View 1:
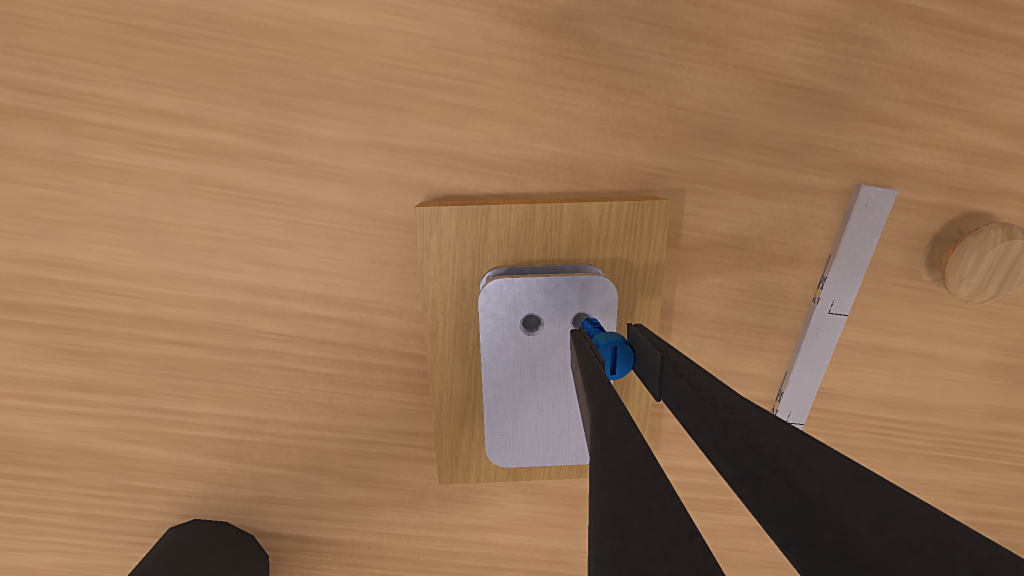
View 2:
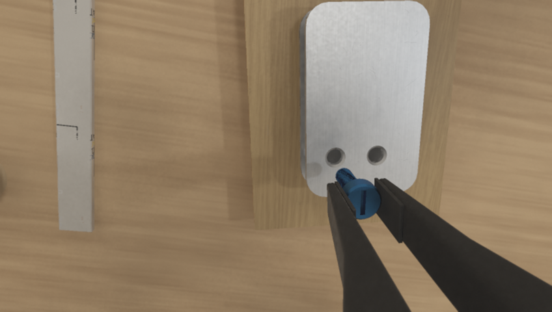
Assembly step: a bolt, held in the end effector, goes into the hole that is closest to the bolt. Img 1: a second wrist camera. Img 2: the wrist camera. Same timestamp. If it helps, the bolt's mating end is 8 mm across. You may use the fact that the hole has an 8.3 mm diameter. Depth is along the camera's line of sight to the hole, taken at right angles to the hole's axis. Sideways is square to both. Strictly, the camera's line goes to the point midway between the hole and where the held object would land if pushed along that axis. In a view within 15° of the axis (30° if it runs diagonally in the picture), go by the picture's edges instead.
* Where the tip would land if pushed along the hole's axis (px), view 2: [335, 166]
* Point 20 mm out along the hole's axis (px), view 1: [592, 342]
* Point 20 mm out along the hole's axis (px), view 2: [346, 169]

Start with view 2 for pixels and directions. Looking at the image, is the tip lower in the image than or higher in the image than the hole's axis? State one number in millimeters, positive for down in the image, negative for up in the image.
4.5

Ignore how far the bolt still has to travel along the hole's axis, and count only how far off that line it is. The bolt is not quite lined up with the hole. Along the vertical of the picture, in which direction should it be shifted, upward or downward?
Upward
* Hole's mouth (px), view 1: [582, 323]

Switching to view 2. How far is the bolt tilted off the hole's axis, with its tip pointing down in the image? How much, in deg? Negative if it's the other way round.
-1

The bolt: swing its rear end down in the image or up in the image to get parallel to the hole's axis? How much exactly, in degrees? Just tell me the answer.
1° up
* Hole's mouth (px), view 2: [335, 157]
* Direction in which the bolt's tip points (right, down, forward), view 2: [-0.06, -0.29, 0.96]
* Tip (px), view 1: [589, 326]
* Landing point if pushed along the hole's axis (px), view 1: [582, 313]
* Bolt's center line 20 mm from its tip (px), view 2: [354, 191]
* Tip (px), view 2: [343, 175]

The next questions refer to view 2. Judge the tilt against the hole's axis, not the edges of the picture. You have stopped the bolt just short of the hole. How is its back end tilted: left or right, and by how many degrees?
Left, 2°

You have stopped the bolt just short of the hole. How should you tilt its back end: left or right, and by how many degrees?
Right, 2°
